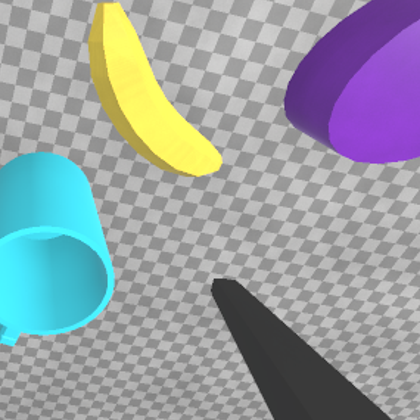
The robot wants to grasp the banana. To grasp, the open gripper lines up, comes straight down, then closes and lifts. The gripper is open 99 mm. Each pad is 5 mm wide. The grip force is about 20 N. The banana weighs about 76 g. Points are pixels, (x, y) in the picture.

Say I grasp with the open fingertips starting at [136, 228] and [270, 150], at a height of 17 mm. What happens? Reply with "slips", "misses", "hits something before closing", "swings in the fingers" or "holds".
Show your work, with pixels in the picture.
Way in: clear.
Between the pads: nothing. They close 8 mm to the side of it.
Answer: misses
